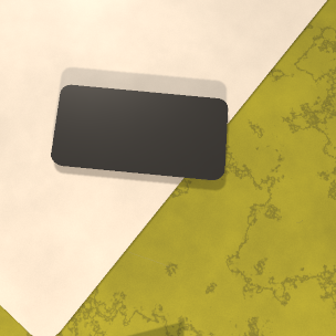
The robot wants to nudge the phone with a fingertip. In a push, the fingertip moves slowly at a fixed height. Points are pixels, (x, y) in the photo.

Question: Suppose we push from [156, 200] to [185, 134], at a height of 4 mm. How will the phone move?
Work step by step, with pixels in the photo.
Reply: In the photo, it goes mostly up.
The center of mass is at [140, 131].
The push's line passes right of the center of mass.
Pushing up, right of the center of mass, turns it counterclockwise.
Answer: It slides, and turns counterclockwise by about 30° (seen from above).
